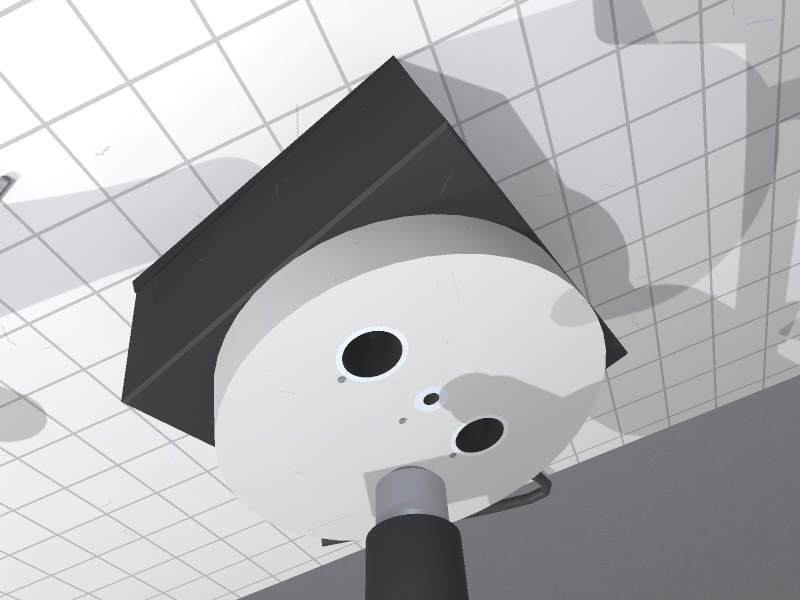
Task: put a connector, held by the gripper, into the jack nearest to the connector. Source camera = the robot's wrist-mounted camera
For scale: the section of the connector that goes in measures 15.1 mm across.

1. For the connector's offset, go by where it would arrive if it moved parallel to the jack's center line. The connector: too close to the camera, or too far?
Too far

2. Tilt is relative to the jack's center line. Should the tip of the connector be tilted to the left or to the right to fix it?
The tip should be tilted to the left.

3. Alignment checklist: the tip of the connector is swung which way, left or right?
right

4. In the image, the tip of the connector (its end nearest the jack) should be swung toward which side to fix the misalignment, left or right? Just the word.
left
